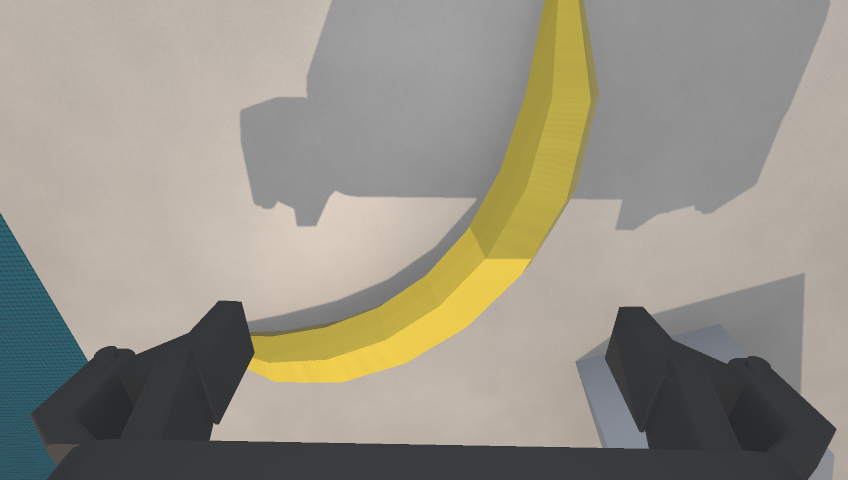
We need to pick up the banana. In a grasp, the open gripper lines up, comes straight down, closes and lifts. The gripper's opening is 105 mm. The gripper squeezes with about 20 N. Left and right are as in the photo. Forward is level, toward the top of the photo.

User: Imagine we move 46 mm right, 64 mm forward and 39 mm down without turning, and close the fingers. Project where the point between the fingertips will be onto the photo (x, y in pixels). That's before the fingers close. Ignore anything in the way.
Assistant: [588, 76]

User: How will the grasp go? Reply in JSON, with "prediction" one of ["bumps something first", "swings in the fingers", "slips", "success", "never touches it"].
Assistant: {"prediction": "success"}
